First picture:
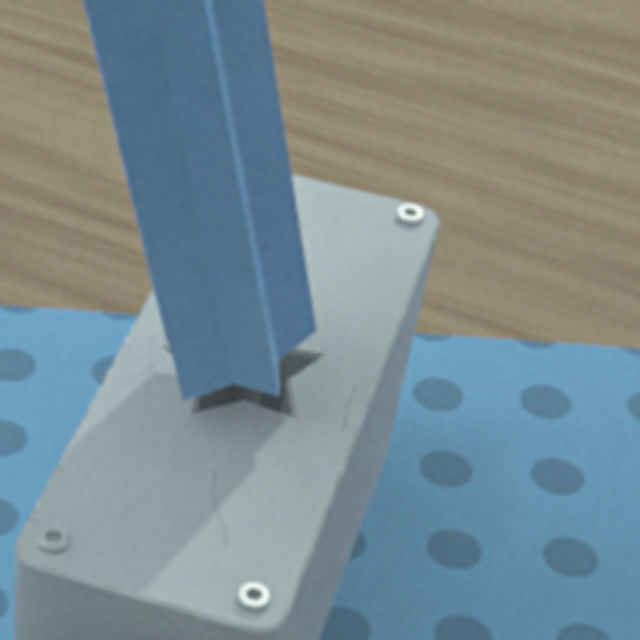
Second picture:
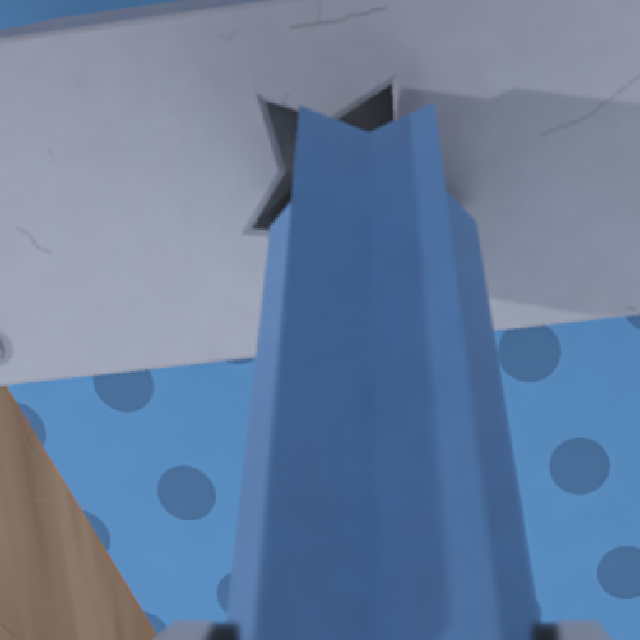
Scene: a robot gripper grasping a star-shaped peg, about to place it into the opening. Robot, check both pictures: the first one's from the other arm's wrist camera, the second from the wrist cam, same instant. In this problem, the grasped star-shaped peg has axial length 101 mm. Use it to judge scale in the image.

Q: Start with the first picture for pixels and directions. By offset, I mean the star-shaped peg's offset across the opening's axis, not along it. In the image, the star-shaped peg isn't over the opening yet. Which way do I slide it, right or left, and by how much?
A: Right, 0.9 mm
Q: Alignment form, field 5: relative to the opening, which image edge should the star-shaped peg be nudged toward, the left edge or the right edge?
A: Right edge
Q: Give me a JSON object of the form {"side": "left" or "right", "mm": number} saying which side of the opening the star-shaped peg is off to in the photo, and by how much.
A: {"side": "left", "mm": 0.9}
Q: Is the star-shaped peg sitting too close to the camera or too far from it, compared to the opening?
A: Too close
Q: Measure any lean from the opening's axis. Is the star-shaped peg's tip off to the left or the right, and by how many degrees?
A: The right, 15°
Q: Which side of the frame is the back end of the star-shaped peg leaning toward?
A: Left
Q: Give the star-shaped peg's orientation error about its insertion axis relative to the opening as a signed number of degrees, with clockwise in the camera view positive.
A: 7°
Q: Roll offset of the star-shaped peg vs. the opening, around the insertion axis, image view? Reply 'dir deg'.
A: cw 7
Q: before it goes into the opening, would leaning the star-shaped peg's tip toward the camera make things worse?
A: no
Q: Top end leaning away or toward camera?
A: toward
